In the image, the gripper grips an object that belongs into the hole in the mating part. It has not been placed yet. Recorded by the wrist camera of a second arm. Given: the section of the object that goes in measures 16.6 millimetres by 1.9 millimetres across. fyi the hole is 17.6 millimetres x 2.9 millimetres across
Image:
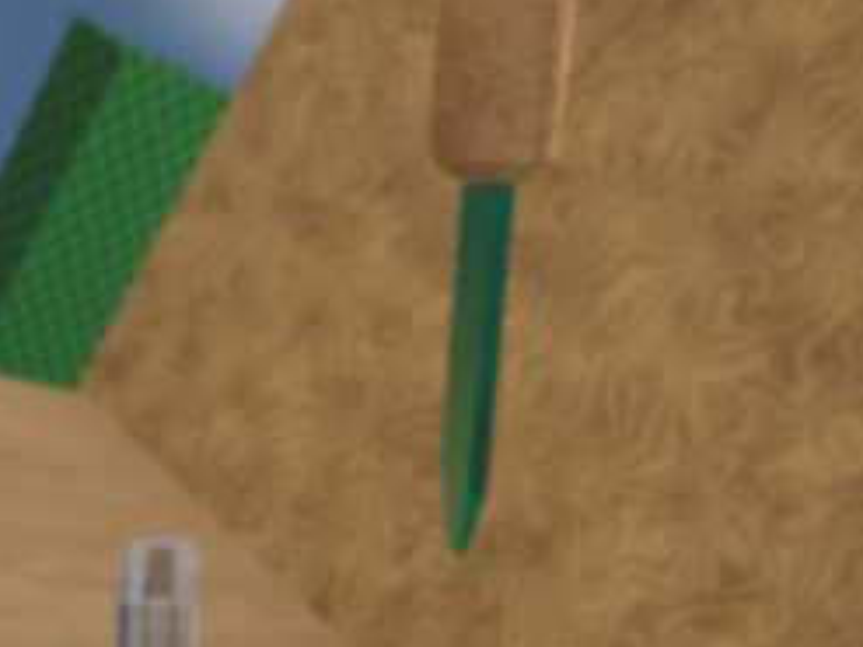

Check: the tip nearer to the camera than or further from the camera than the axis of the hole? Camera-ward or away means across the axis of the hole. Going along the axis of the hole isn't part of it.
Further

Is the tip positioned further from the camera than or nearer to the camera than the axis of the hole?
Further

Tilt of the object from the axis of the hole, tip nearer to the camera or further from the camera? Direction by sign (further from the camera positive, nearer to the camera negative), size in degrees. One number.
+1

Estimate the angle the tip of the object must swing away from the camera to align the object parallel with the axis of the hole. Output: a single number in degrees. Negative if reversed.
-1

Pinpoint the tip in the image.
(455, 548)

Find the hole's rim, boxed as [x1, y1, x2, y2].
[142, 546, 175, 597]

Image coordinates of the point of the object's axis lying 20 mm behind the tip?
(472, 354)

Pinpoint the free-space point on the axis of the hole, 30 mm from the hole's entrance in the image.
(160, 273)

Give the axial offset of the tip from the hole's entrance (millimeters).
2.3

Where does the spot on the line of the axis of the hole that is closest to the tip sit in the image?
(159, 549)

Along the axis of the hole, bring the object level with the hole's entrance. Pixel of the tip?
(453, 569)
